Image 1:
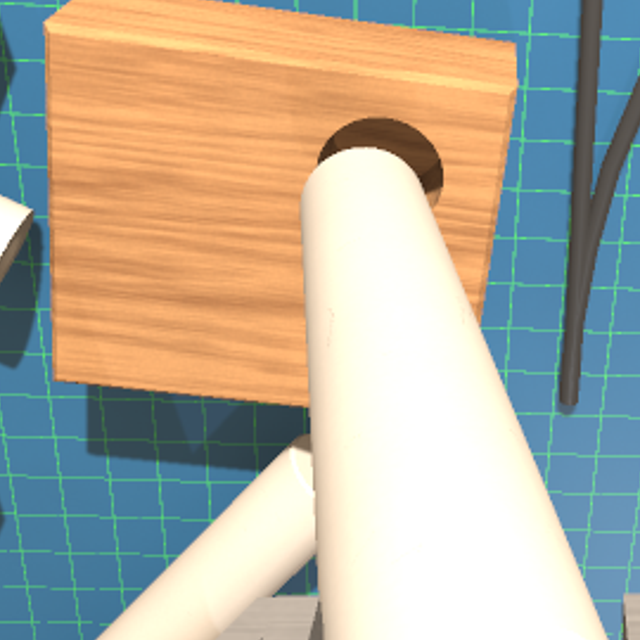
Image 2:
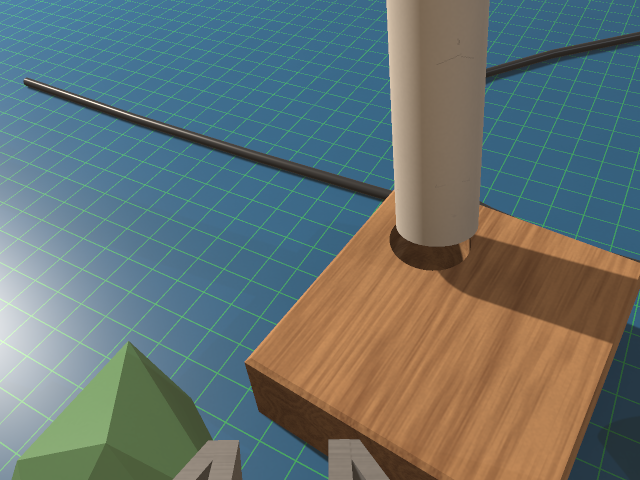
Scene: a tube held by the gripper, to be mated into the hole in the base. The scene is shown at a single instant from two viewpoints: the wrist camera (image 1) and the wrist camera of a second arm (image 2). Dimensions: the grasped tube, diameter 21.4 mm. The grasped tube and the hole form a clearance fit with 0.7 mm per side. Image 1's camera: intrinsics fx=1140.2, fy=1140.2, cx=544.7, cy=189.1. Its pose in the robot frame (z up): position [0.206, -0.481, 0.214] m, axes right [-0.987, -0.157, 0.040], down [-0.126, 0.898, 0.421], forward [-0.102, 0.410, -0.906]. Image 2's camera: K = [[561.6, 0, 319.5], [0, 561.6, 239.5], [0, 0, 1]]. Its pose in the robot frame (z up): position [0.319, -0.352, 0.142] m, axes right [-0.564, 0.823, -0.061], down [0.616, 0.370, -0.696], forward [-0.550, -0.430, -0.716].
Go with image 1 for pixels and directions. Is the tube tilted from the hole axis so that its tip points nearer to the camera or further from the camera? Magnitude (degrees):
11° further
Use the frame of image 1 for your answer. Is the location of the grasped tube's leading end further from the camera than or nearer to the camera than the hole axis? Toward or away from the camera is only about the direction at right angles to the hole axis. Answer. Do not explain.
Further
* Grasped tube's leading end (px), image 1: [363, 207]
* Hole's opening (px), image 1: [380, 176]
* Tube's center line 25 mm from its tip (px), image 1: [374, 256]
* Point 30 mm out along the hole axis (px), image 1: [362, 255]
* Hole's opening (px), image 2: [429, 240]
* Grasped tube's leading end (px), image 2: [436, 224]
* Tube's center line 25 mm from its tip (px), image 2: [436, 136]
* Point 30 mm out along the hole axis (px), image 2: [439, 154]
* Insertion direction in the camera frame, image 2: [0.06, 0.70, 0.72]
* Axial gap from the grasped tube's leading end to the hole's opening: 9.0 mm
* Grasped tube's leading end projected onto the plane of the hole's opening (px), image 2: [433, 247]
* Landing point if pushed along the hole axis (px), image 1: [368, 185]
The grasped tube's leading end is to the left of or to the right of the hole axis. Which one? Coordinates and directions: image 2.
Right
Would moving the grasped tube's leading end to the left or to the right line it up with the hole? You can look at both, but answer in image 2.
Left
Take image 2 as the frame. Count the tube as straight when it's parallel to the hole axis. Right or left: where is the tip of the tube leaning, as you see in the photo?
right
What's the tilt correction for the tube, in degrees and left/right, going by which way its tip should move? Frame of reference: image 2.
6° left
